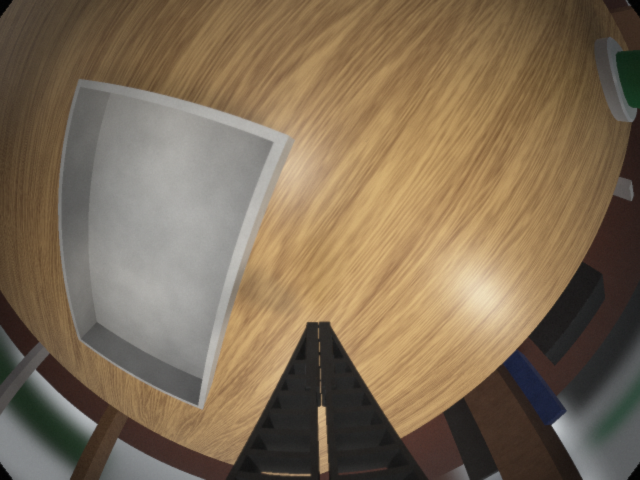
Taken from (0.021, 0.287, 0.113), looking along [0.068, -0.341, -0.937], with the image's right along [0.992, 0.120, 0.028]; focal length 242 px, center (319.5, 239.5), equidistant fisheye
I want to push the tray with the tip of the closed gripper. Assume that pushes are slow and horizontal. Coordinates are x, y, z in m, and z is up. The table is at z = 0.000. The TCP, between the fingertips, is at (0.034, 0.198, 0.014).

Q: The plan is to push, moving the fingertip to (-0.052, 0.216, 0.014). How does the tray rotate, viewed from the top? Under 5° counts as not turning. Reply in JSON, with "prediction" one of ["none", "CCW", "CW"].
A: {"prediction": "none"}

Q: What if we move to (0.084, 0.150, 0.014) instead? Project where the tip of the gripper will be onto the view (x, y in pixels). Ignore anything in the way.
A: (381, 384)
